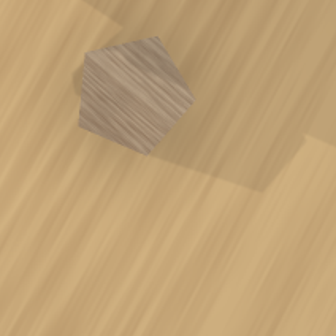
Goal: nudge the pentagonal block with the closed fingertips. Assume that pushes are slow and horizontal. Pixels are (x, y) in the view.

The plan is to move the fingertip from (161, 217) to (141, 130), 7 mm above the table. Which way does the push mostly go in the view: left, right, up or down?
up

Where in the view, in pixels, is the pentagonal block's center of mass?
(131, 96)

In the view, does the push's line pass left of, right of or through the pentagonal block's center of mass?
Through it

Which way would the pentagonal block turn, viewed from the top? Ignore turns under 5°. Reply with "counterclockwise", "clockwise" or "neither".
neither
